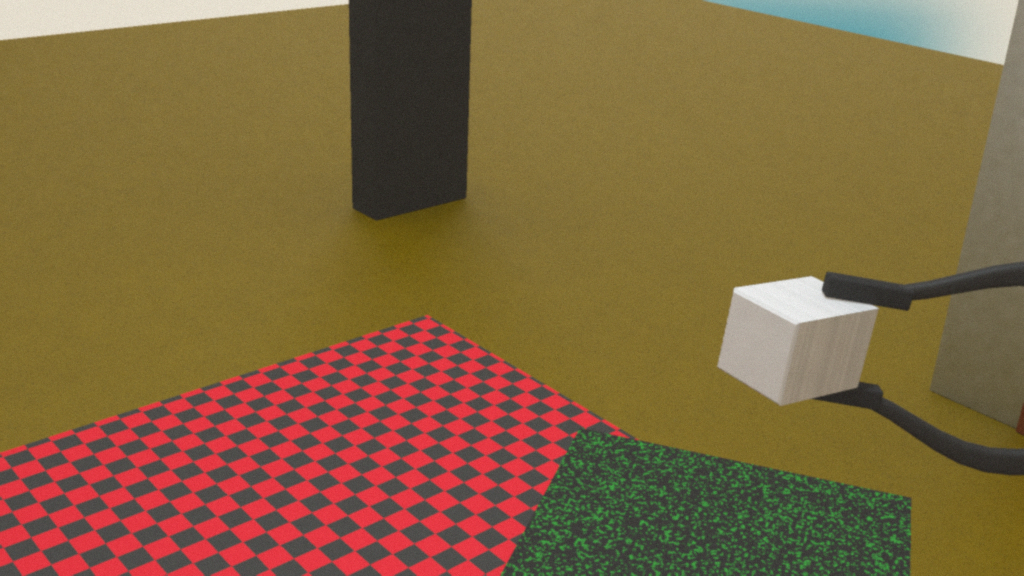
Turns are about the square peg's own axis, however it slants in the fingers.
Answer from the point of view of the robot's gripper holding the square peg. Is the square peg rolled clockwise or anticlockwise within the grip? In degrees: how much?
0°
